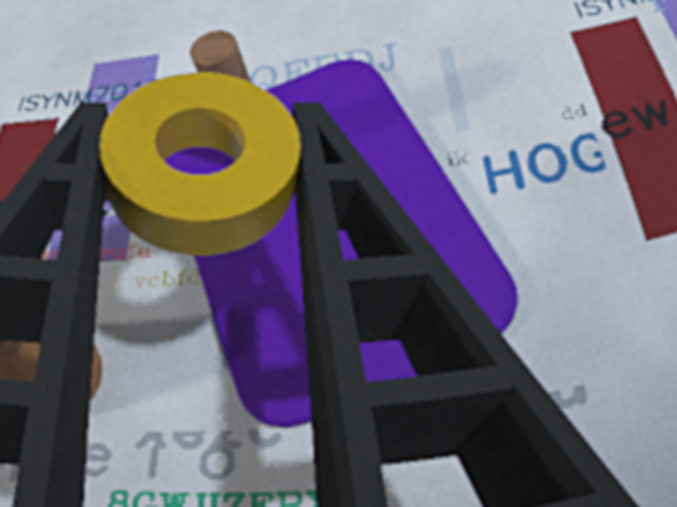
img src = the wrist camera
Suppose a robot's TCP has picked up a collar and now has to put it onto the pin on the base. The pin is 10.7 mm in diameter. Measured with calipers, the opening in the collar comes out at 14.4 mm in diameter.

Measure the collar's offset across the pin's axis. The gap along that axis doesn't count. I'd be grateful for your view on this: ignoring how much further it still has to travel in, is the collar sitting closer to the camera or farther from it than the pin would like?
closer

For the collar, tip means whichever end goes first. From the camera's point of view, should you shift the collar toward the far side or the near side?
The far side

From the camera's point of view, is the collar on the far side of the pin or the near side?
The near side

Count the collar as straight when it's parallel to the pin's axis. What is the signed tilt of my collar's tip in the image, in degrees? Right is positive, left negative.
-16°

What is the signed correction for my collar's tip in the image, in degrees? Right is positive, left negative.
16°
